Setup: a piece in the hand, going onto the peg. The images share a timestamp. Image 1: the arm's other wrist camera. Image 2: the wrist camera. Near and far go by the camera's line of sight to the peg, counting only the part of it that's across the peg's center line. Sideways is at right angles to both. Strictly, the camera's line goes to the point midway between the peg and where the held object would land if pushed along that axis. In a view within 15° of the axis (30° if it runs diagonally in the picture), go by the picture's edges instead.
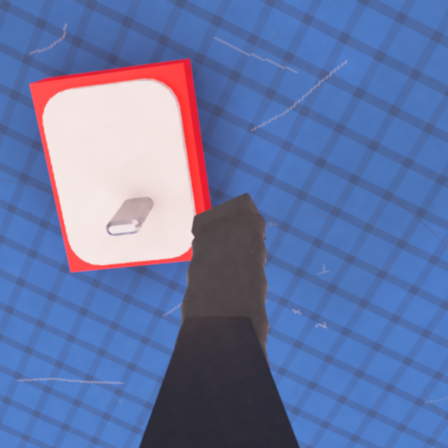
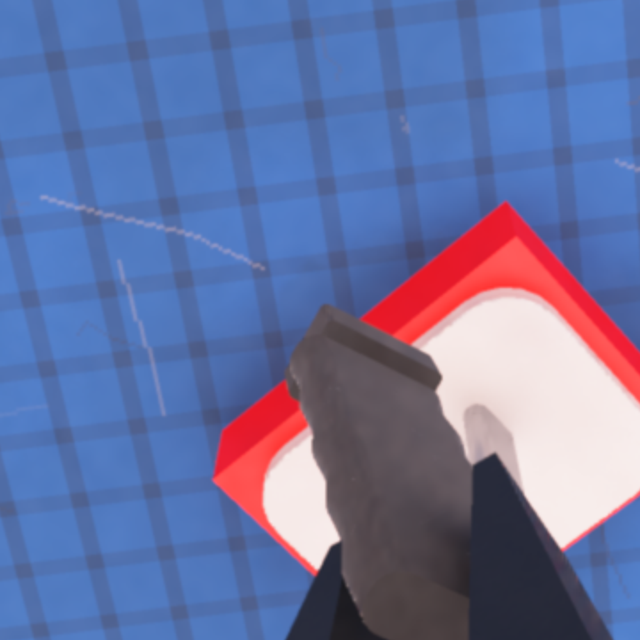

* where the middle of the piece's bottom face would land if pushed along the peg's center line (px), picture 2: (358, 359)
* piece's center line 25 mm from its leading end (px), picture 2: (385, 432)
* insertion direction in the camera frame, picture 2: [-0.04, -0.38, 0.92]
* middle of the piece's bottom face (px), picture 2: (358, 365)
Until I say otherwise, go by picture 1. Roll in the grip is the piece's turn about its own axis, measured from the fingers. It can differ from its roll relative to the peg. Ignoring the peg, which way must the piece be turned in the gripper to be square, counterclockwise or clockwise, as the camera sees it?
It must be turned clockwise in the gripper.
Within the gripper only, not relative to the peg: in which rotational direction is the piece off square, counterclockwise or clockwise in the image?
Counterclockwise
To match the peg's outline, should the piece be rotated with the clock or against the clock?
with
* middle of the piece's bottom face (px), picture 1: (229, 220)
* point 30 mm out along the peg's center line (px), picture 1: (95, 268)
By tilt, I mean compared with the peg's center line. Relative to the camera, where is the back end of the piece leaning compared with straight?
Away from the camera
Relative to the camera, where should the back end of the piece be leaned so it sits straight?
Toward the camera
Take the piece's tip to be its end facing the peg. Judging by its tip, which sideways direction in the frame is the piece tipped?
Left
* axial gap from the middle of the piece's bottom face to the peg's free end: 2.2 mm
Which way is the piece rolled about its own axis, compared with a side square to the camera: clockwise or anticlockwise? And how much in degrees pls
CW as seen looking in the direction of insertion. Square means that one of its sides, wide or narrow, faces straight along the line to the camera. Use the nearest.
31 degrees anticlockwise
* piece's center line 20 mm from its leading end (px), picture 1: (226, 258)
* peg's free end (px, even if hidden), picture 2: (502, 508)
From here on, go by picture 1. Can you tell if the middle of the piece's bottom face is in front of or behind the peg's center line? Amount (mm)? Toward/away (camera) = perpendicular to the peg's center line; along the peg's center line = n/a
15.7 mm in front
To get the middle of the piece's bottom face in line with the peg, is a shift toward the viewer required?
no
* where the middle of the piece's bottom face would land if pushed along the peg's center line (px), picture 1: (229, 218)
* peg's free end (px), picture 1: (122, 228)
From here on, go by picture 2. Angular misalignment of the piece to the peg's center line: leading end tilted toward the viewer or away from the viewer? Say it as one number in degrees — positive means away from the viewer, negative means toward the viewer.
+6
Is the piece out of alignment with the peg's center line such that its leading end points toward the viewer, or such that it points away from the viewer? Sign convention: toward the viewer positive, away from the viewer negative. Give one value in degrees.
-6
